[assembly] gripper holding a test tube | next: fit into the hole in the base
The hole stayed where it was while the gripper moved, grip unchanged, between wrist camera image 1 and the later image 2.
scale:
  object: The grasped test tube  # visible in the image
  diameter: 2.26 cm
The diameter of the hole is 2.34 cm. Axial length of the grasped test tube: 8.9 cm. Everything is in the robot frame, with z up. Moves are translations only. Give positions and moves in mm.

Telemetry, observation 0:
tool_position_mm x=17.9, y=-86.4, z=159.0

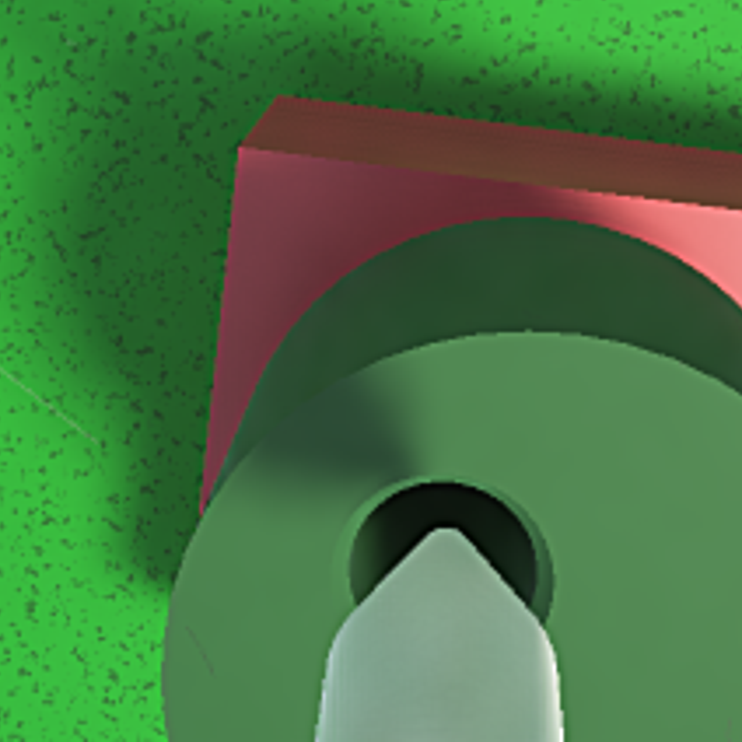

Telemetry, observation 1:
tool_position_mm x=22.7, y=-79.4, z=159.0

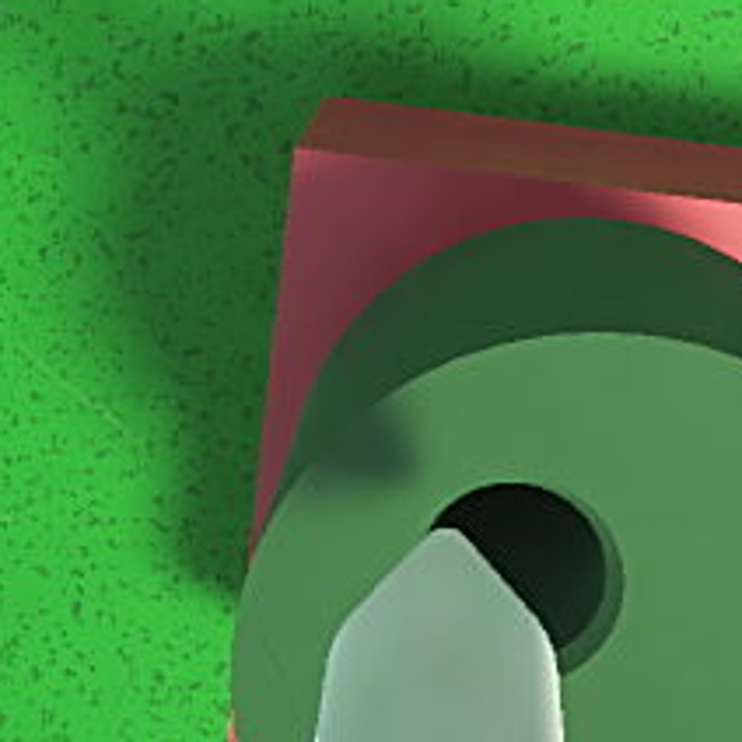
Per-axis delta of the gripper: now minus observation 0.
x=4.8, y=7.0, z=0.0
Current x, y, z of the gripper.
x=22.7, y=-79.4, z=159.0
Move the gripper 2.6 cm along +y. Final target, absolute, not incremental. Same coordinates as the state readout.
x=22.7, y=-53.4, z=159.0
